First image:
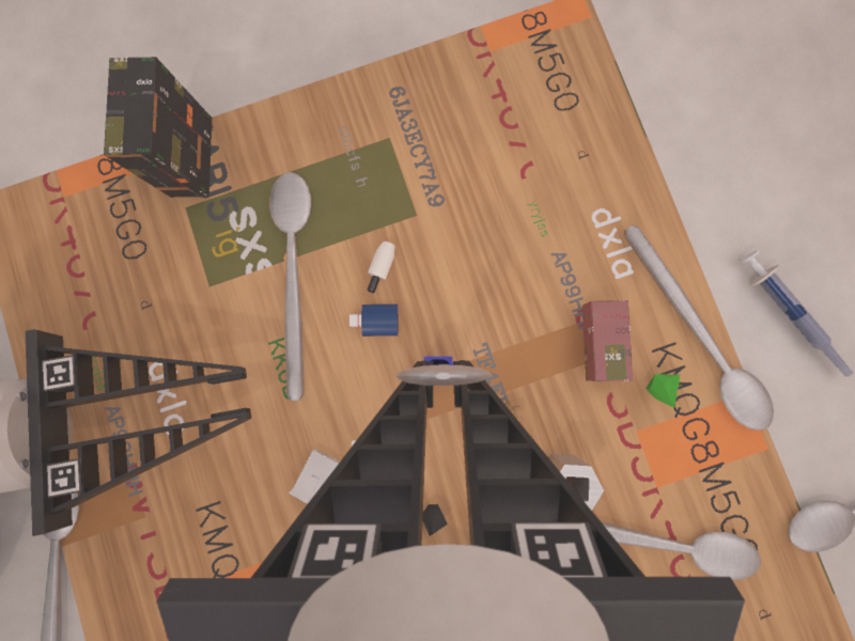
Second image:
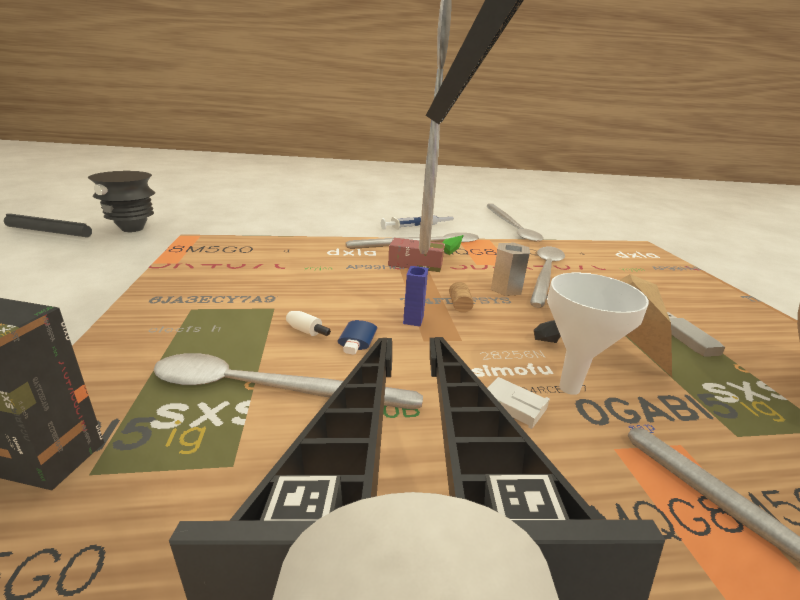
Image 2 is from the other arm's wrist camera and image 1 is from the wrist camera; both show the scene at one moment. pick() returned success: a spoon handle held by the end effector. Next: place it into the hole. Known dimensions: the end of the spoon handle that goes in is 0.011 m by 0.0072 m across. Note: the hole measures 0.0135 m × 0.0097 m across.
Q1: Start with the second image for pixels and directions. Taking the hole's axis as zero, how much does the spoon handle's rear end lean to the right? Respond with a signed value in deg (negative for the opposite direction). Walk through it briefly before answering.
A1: Leading end at [423, 252]
50 mm back along its center line: [430, 177]
If it were straight, that would be at [430, 177]
The difference has a component of 0.0 px to the left
At about 1.61 px/mm, that's 0.0 / 1.61 = 0.0 mm
Its rear end leans asin(0.0 / 50) = 0° that way
Answer: 0

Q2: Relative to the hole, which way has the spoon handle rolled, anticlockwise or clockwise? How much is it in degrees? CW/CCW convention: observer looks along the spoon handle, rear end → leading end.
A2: 0°

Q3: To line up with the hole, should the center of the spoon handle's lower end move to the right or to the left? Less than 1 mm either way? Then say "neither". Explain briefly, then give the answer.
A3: Leading end at [423, 252], hole at [417, 271]
Gap along the axis ≈ 13.1 mm
Pushed straight in, it lands at [422, 270]
Its miss has a component of 4.5 px to the right
Scale that way ≈ 1.46 px/mm
Offset = 4.5 / 1.46 = 3.1 mm
Answer: left

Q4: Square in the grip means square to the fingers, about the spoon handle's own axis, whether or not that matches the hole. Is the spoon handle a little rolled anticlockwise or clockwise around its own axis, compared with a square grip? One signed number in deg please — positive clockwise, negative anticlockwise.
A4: 0

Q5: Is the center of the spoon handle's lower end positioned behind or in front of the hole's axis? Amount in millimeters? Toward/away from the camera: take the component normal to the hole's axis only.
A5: 2.5 mm behind

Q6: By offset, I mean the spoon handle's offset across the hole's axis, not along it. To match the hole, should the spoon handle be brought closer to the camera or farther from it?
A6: Closer

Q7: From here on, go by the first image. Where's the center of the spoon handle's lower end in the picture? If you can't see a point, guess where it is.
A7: [443, 372]

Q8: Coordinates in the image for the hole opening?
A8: [438, 367]

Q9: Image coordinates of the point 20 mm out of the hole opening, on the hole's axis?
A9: [438, 367]

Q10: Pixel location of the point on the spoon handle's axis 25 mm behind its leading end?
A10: [443, 372]

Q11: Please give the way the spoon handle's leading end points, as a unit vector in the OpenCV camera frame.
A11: [0.02, 0.10, 0.99]

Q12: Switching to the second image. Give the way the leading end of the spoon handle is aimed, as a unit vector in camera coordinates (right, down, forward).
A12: [-0.06, 0.89, 0.45]

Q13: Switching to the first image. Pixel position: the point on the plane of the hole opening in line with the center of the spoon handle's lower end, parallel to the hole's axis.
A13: [443, 372]
